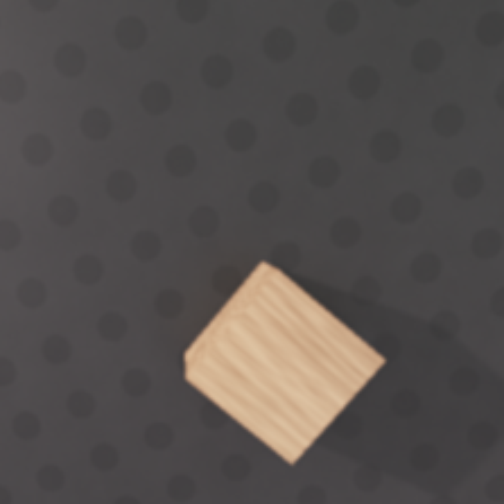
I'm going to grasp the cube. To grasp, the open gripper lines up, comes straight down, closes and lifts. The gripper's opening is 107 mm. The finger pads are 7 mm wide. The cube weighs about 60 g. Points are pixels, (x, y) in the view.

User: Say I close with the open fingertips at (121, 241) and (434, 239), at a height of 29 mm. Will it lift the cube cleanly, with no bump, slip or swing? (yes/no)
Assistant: no
